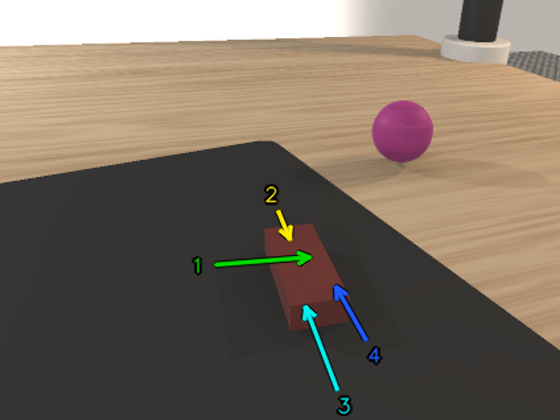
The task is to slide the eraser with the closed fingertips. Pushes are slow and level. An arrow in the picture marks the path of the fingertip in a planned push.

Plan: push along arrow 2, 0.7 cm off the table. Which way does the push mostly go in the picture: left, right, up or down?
down

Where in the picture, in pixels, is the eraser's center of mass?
(302, 271)

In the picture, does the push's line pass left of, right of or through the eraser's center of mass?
Through it

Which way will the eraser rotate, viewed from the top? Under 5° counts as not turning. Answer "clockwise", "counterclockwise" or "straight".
straight
